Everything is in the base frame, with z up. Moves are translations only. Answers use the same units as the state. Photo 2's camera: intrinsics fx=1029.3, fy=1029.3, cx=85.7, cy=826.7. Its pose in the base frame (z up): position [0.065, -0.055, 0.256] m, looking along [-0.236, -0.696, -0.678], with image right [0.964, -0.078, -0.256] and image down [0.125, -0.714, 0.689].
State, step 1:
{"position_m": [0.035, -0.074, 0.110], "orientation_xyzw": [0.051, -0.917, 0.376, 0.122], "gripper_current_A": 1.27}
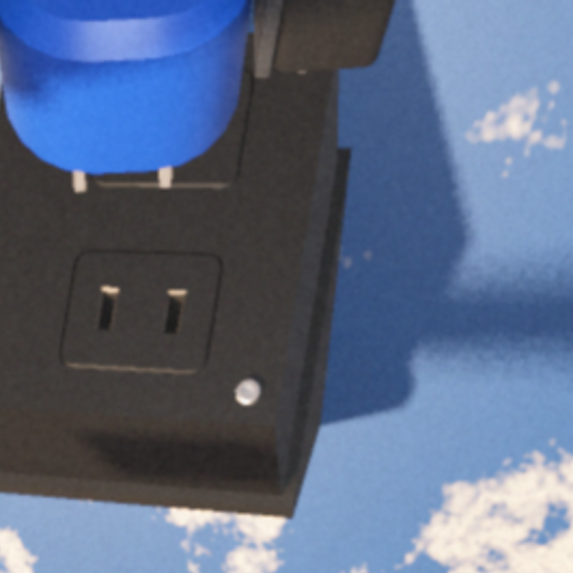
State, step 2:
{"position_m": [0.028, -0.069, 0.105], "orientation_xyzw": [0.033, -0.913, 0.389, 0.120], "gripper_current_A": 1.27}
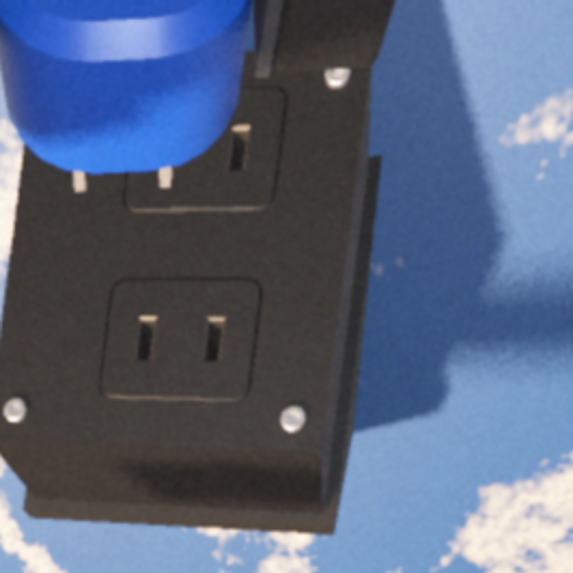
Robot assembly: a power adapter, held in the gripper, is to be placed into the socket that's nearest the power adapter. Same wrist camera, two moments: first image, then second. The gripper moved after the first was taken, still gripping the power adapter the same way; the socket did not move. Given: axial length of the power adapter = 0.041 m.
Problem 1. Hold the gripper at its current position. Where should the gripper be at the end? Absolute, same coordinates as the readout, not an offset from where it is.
[0.028, -0.069, 0.105]
